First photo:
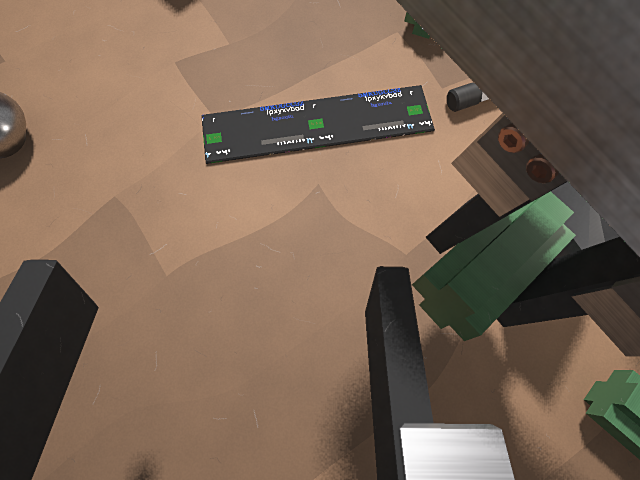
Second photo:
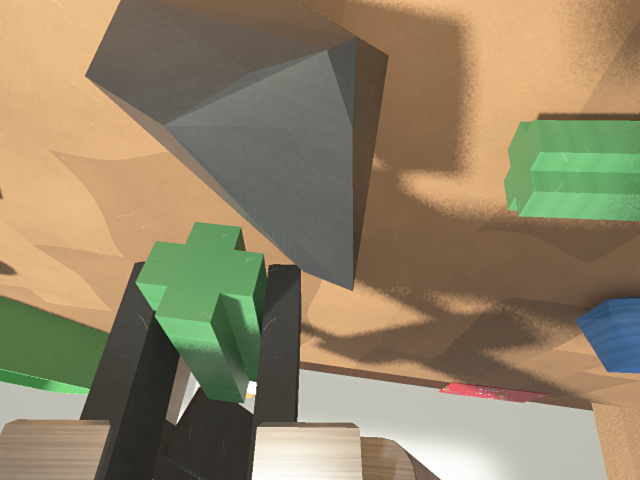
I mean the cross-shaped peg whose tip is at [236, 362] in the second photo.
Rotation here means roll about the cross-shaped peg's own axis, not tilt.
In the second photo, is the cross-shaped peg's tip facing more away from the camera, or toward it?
away
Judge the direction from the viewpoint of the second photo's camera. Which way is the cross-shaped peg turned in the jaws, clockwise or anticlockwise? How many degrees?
clockwise, 7°
